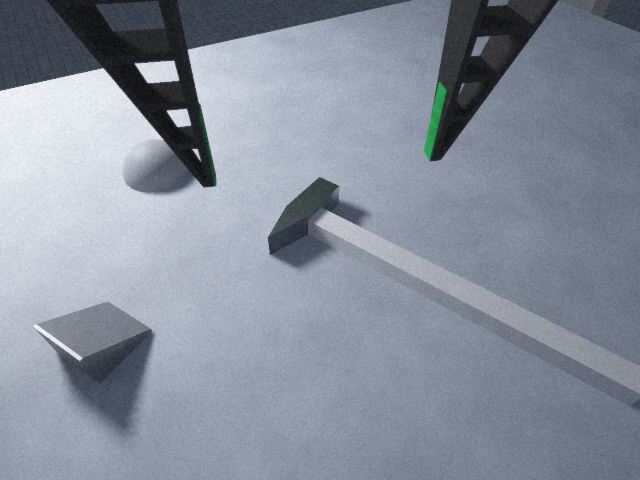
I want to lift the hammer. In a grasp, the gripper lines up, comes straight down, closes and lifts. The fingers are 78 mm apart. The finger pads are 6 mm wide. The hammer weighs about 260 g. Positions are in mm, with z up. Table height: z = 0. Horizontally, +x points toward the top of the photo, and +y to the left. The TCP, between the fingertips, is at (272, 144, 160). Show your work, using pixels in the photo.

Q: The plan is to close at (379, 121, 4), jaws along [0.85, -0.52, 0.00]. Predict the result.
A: Open fingertips: (323, 272) and (371, 211)
Their height above the table: 4 mm
Way in: clear.
The fingers overlap it by 12 mm from their tips.
Width at the pads: 18 mm
Once gripped, the pads press on it head-on.
Weight: about 260 g
Center of mass: (327, 223), 21 mm horizontally from the middle of where it's gripped
The pads can hold that.
Answer: It's held firmly, and lifts cleanly.
